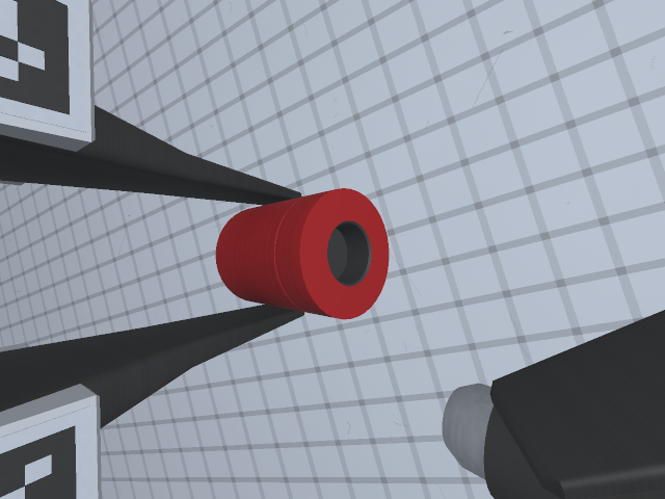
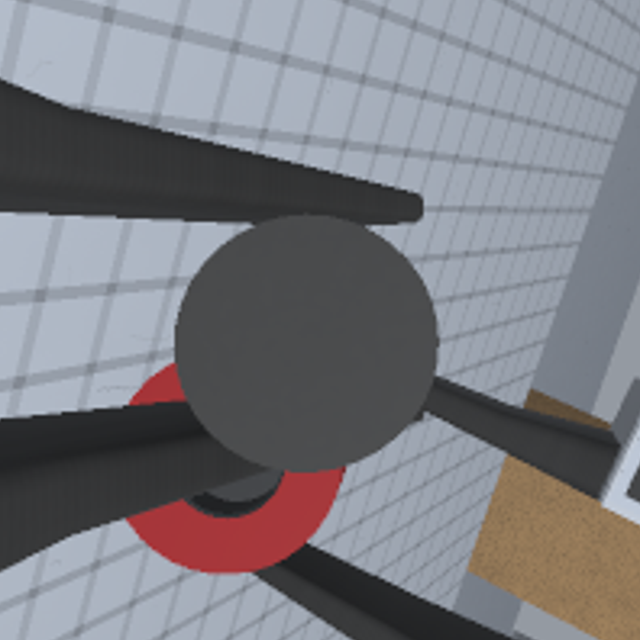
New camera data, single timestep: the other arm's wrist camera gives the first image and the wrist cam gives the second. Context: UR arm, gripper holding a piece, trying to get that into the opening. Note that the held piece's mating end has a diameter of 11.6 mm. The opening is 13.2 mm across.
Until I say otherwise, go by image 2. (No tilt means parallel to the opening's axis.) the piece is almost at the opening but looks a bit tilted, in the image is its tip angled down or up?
its tip is angled up.
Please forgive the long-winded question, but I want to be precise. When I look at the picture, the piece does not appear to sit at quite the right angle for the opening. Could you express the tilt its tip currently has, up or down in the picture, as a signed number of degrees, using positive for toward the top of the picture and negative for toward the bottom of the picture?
+1.9°
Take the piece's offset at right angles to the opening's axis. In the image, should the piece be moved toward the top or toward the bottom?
Bottom
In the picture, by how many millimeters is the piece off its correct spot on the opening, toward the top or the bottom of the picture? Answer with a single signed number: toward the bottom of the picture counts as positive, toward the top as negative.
-21.1 mm
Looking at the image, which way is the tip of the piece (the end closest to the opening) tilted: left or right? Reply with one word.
left
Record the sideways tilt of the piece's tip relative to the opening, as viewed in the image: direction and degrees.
Left, 4.5°
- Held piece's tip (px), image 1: (458, 418)
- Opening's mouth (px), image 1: (350, 253)
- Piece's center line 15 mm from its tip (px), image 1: (582, 470)
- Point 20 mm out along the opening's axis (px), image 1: (438, 252)
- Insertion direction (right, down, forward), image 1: [-0.70, 0.03, 0.72]
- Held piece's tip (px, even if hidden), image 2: (324, 296)
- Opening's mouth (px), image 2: (227, 461)
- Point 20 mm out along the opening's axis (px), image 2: (189, 499)
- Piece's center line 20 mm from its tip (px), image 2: (319, 311)
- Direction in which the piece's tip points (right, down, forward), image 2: [-0.16, -0.04, 0.99]
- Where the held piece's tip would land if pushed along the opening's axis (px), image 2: (343, 291)
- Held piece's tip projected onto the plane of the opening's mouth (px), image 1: (343, 375)
